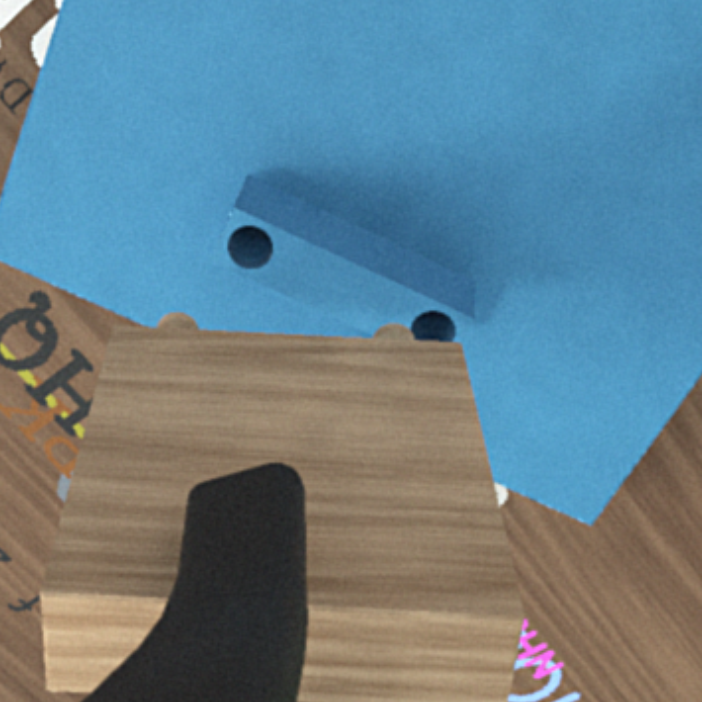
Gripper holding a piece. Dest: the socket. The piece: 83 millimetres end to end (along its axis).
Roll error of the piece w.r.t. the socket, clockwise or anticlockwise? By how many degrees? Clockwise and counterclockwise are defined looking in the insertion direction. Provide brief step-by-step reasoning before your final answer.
Across its tip, its midline runs from [157, 329] to [413, 342]
Matched to the socket, that would run from [165, 287] to [400, 382]
So it's rolled about 21° anticlockwise
Final answer: Anticlockwise, 21°

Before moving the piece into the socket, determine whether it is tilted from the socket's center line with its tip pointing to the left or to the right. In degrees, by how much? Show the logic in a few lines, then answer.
Tip at [285, 335]
30 mm back along its center line: [283, 424]
If it were straight, that would be at [261, 425]
The difference has a component of 21.8 px to the right
At about 6.79 px/mm, that's 21.8 / 6.79 = 3.2 mm
Its back end leans asin(3.2 / 30) = 6° that way, so its tip points to the left
Final answer: Left, 6°

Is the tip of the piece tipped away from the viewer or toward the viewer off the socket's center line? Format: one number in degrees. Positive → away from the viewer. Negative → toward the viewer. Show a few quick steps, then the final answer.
If it were straight, the piece would be seen about 27° from end-on
It's seen about 26° from end-on
Its back end leans 27 - 26 = 1° toward the viewer, so its tip points away from the viewer
Final answer: 1

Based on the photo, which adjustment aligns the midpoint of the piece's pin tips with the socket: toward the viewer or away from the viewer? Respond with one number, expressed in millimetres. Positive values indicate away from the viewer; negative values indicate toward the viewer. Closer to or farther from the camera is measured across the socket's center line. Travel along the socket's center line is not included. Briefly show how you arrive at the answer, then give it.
Tip at [285, 335], socket at [342, 290]
Gap along the axis ≈ 18.6 mm
Pushed straight in, it lands at [297, 289]
Its miss has a component of 9.8 px away from the viewer
Scale that way ≈ 5.23 px/mm
Offset = 9.8 / 5.23 = 1.9 mm
Final answer: -1.9

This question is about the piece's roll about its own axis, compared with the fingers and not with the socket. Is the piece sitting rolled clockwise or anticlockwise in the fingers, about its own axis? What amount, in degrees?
Clockwise, 22°
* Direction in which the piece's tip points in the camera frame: [0.03, -0.57, 0.82]
